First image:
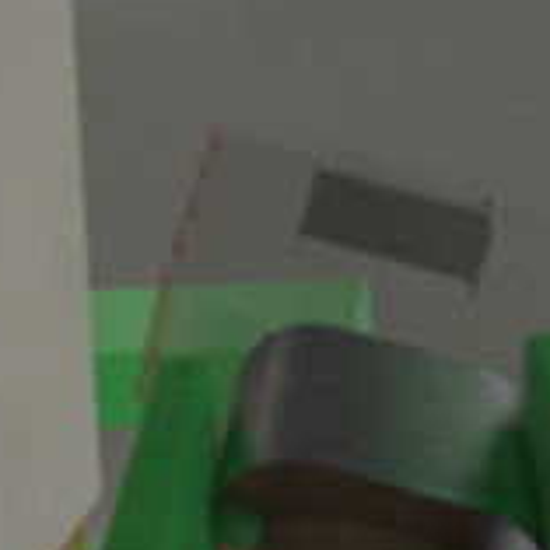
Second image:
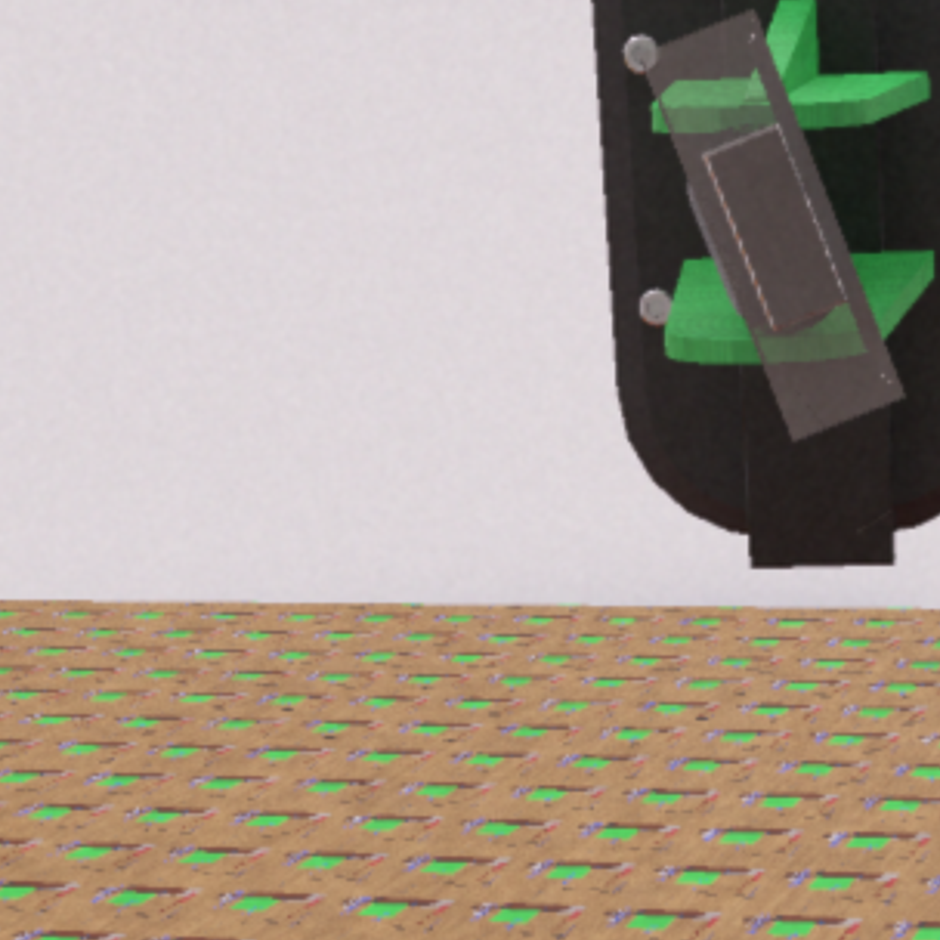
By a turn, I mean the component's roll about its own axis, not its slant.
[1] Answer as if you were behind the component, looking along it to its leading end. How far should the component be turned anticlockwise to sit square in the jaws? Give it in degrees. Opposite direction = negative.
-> 19

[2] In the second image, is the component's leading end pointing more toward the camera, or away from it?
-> toward
